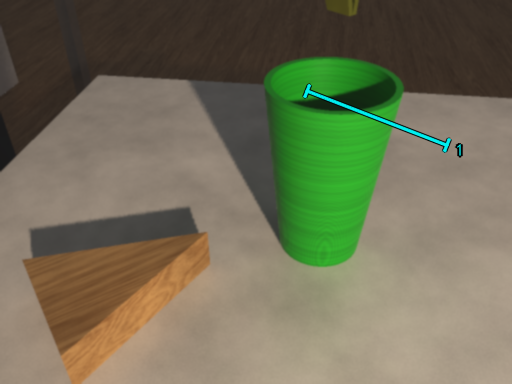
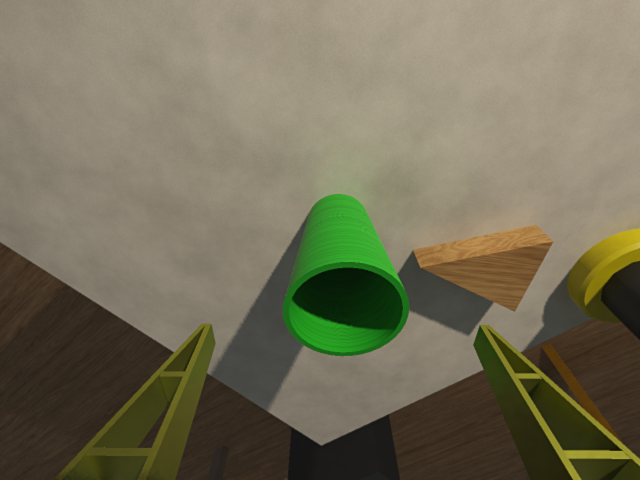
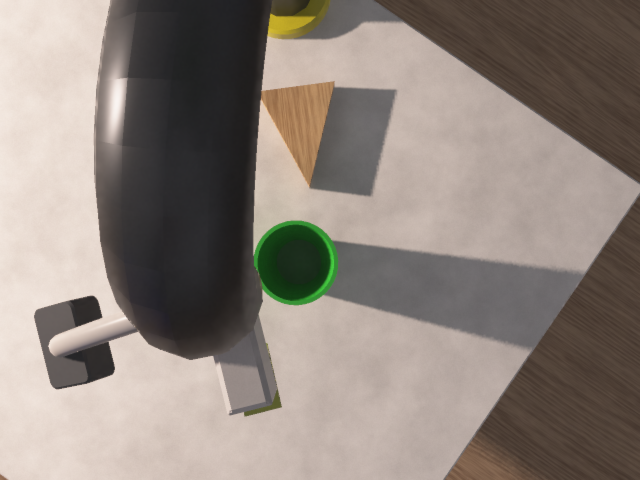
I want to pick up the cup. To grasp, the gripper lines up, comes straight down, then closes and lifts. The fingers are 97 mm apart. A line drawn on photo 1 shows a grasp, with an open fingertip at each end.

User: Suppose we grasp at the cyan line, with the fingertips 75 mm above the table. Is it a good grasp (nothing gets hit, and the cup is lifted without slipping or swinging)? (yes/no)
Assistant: no
